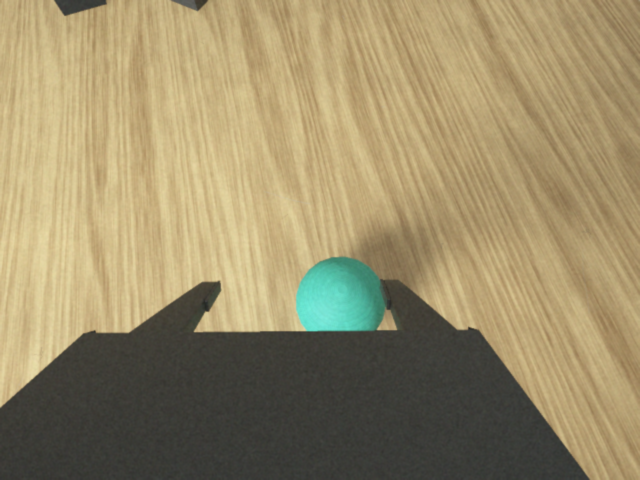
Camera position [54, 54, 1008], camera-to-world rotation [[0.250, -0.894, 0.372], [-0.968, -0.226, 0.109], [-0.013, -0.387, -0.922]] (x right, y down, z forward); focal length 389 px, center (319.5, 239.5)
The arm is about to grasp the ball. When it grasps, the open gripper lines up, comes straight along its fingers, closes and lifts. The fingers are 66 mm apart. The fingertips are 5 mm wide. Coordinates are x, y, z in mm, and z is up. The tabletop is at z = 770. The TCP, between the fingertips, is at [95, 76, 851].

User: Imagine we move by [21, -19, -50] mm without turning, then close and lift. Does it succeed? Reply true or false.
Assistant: true

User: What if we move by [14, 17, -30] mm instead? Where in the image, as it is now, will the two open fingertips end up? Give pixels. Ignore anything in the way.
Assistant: [213, 268] and [344, 266]

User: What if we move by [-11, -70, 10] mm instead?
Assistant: [385, 351] and [568, 349]

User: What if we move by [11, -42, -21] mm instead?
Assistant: [324, 297] and [467, 296]

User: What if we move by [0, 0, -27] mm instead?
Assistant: [234, 300] and [371, 299]

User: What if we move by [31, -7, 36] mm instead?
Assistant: [243, 180] and [427, 178]

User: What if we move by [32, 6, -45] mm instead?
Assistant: [250, 252] and [369, 250]

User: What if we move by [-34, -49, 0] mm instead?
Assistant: [314, 404] and [493, 402]

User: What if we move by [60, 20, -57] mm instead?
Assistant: [246, 212] and [354, 211]
